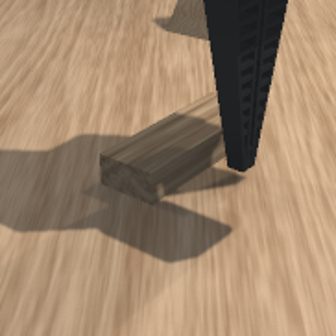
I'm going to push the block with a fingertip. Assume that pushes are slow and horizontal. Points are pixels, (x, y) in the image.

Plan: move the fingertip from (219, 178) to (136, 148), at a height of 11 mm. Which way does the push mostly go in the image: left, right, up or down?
left

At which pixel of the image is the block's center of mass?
(184, 143)

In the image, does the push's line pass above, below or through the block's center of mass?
Below it

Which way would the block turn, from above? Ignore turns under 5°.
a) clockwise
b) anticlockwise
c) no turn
a
